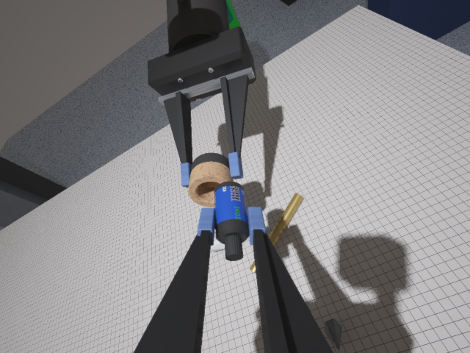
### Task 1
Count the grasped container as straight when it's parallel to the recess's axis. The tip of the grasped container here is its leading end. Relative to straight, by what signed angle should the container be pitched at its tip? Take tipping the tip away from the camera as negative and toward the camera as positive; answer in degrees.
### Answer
-7°
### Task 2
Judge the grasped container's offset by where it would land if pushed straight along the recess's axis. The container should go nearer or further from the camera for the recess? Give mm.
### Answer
Further, 30.1 mm.
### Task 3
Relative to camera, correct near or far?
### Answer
Far
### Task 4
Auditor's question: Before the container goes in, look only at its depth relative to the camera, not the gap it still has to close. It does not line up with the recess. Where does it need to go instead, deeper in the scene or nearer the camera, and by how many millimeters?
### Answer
Deeper in the scene, 30.1 mm
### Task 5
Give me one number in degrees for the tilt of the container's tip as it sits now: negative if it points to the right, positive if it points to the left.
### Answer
+3°
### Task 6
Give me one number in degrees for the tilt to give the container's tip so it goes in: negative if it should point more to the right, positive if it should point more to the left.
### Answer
-3°
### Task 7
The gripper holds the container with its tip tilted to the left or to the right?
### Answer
The tip is tilted to the left.
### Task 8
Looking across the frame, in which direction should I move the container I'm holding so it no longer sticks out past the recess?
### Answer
To the left.
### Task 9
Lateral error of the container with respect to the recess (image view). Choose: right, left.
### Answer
Right
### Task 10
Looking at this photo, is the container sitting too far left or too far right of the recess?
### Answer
It's sitting too far right.
